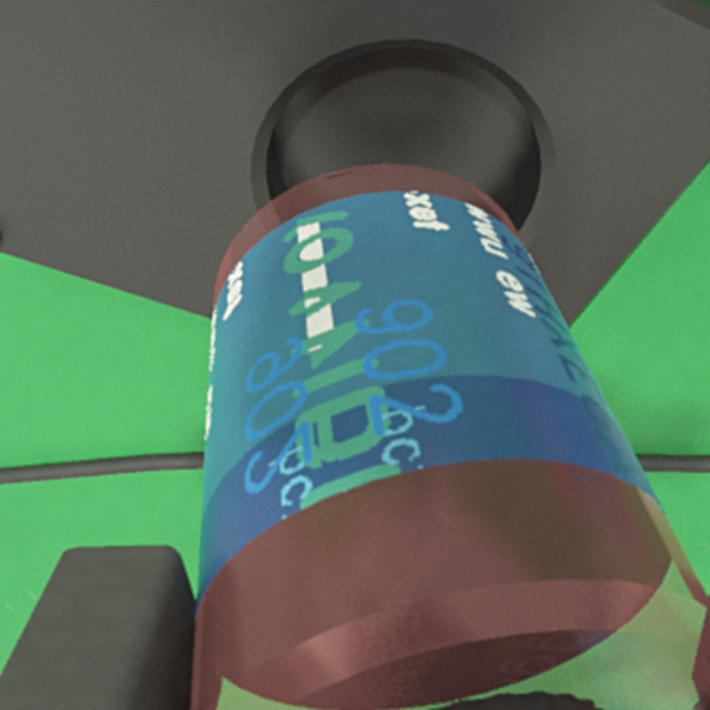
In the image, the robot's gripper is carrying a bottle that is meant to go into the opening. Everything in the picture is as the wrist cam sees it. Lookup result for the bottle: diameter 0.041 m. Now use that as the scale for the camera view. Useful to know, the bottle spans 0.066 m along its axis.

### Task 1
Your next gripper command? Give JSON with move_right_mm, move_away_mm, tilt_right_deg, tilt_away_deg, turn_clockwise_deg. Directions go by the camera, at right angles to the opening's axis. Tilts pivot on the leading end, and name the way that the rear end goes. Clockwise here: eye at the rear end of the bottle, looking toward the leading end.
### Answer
{"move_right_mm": 4.1, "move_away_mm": -3.5, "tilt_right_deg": -10, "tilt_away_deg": 1, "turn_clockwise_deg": 0}
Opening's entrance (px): [402, 188]
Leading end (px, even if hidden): [372, 291]
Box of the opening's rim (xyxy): [264, 53, 542, 293]
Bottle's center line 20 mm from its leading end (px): [397, 405]
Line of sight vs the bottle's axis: 40°
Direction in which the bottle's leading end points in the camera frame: [-0.15, -0.61, 0.78]

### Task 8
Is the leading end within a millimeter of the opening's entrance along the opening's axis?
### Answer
No
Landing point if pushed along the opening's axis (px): [376, 207]
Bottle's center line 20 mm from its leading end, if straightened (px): [367, 408]
